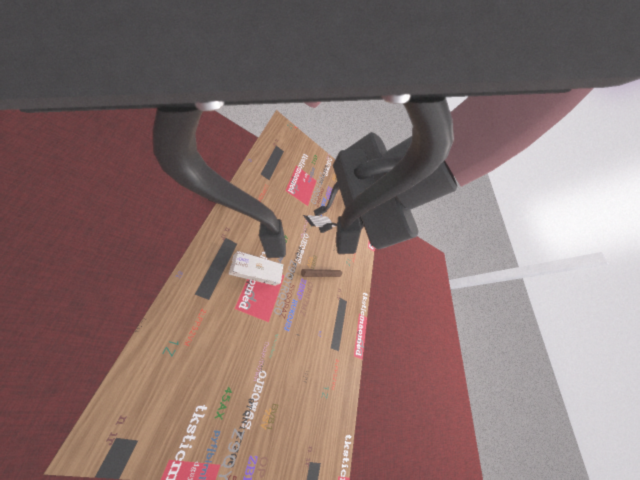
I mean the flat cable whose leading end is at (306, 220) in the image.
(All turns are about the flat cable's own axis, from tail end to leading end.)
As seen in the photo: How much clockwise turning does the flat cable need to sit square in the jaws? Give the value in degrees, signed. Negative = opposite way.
23
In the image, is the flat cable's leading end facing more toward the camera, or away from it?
toward
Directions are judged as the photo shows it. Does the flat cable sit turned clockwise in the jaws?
no
